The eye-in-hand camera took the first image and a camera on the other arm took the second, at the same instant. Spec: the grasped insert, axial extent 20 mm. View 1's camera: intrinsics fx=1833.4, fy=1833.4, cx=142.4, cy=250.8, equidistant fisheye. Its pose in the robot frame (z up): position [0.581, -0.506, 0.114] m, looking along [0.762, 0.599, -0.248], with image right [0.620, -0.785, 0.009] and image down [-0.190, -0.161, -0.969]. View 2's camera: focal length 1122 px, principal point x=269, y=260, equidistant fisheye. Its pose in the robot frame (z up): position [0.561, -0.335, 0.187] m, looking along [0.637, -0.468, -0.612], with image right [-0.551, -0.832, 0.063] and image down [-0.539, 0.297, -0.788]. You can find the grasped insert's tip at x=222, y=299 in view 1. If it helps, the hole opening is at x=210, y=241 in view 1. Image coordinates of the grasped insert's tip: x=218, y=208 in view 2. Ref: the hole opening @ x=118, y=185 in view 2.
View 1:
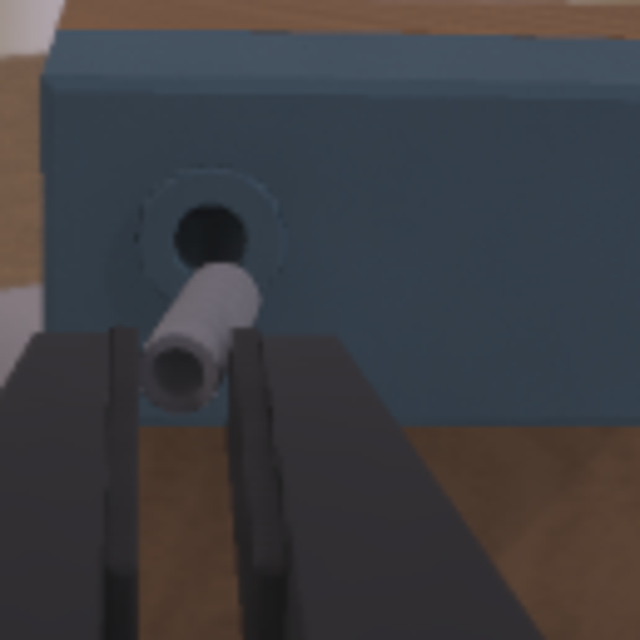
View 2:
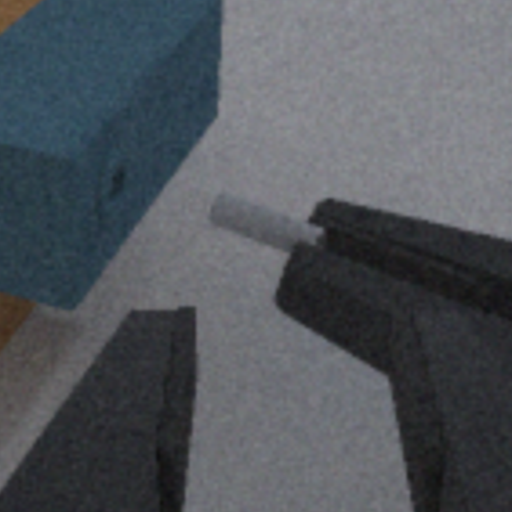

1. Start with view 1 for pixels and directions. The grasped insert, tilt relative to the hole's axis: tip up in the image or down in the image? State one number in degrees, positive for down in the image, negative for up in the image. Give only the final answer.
0
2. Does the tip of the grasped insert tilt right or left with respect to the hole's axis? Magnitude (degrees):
12° right
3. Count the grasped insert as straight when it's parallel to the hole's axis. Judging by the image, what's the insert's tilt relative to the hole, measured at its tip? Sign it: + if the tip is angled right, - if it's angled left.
12°
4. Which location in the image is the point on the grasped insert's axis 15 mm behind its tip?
x=190, y=353
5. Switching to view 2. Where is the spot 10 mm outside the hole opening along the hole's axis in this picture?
x=169, y=197
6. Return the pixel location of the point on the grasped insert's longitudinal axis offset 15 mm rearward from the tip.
x=293, y=236
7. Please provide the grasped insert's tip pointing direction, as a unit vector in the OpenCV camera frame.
[-0.87, -0.34, 0.36]
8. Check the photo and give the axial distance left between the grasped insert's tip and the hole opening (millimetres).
19
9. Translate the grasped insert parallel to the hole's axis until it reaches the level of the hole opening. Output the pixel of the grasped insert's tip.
x=118, y=184
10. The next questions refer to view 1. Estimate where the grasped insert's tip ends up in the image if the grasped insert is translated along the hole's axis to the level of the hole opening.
x=212, y=241
